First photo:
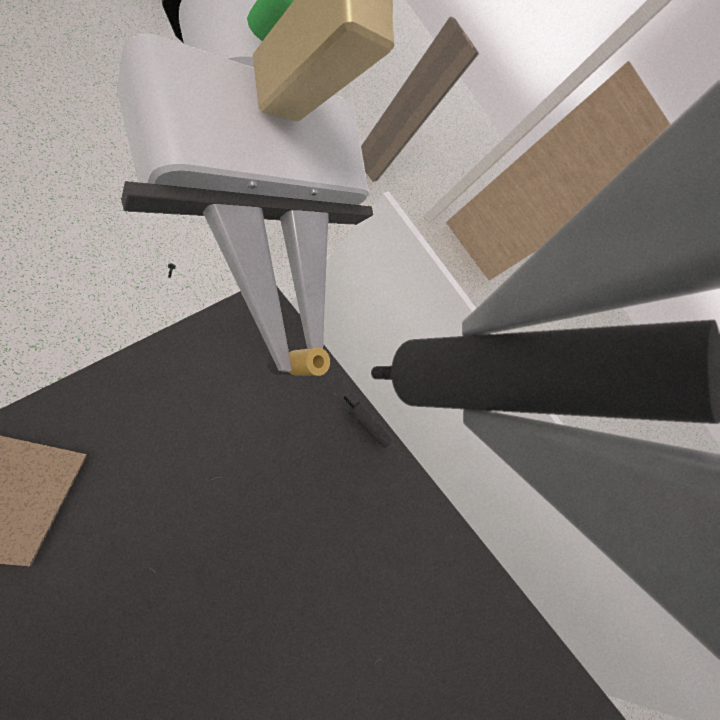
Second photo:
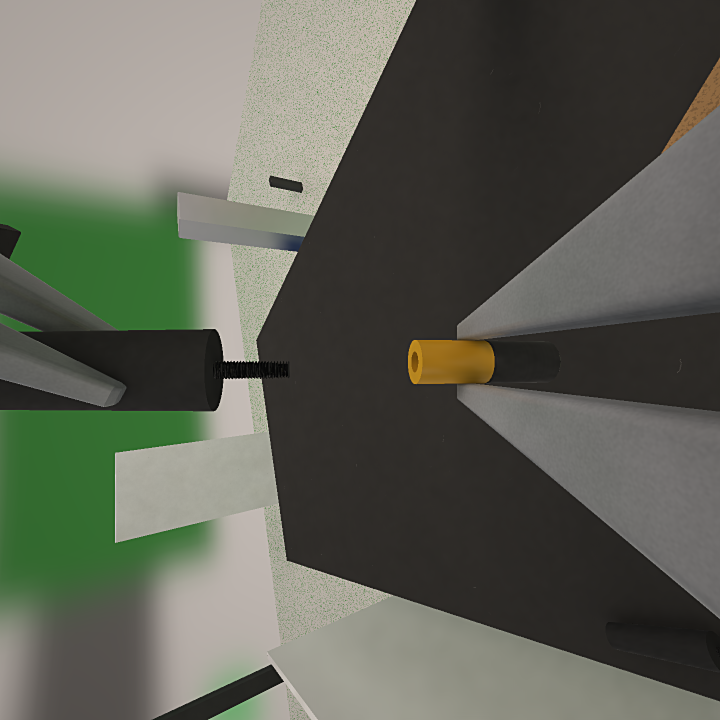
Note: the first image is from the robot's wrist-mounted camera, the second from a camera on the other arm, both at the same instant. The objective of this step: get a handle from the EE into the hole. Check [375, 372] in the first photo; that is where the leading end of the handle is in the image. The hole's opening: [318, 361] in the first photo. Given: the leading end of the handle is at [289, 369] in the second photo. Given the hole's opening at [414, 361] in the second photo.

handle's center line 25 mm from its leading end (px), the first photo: [419, 372]
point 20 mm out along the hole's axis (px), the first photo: [340, 360]
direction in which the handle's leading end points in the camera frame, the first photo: [-0.62, 0.03, 0.78]
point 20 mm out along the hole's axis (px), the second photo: [354, 361]
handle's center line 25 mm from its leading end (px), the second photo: [208, 370]
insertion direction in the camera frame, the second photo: [0.99, 0.00, 0.16]
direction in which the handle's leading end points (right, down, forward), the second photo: [0.99, 0.00, 0.16]
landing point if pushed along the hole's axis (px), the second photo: [408, 369]
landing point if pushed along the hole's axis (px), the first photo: [324, 373]
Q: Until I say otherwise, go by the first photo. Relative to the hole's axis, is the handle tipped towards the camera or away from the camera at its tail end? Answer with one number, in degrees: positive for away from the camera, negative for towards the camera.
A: 0
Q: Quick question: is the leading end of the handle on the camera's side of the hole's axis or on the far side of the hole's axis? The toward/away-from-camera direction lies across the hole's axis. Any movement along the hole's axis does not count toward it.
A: far side
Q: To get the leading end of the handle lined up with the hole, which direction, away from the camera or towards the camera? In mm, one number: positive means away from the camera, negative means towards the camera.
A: -3.7
